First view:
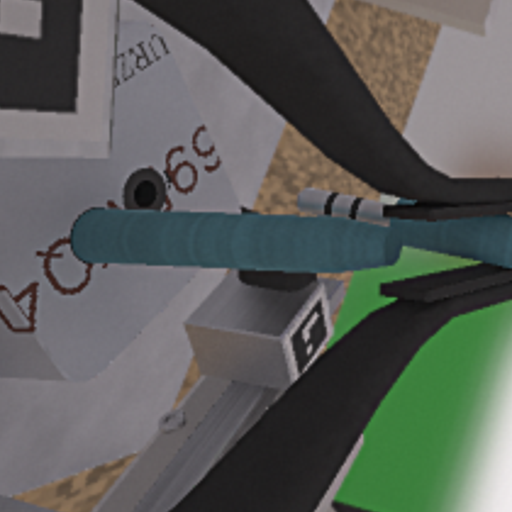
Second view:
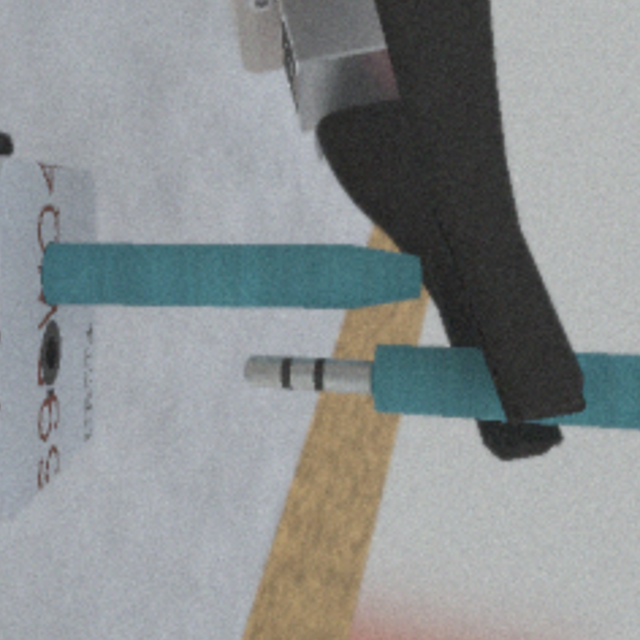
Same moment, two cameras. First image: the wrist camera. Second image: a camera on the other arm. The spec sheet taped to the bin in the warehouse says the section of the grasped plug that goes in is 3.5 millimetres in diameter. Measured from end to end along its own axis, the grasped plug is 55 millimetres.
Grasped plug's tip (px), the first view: (301,198)
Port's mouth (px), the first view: (145,194)
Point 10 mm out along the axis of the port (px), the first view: (210,196)
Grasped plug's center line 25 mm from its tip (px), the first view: (478,234)
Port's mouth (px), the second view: (51,352)
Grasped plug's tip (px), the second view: (247,370)
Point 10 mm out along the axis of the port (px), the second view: (137,354)
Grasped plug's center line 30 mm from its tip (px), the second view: (544,387)
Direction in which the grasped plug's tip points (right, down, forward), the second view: [-0.94, 0.01, 0.33]
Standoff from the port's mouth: 22 mm
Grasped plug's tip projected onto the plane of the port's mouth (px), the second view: (48,365)
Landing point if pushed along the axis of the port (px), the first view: (154,194)

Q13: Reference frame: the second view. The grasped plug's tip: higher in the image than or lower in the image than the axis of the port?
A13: Lower

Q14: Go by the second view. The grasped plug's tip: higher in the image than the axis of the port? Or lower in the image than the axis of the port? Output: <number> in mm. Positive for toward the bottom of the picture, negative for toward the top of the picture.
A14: 1

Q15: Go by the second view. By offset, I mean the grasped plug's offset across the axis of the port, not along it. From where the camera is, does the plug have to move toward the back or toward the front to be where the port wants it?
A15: back

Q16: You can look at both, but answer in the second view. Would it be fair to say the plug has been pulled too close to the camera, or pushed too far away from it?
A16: pulled

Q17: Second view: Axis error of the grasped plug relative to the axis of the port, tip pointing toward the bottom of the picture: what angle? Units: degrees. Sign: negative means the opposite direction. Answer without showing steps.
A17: -2

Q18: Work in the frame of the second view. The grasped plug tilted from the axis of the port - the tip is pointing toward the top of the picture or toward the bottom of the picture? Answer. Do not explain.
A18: Up

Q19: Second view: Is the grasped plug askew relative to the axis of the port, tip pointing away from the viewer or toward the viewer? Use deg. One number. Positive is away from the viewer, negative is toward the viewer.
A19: 12

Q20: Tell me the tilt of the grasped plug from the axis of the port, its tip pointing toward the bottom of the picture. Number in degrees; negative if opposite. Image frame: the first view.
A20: -10
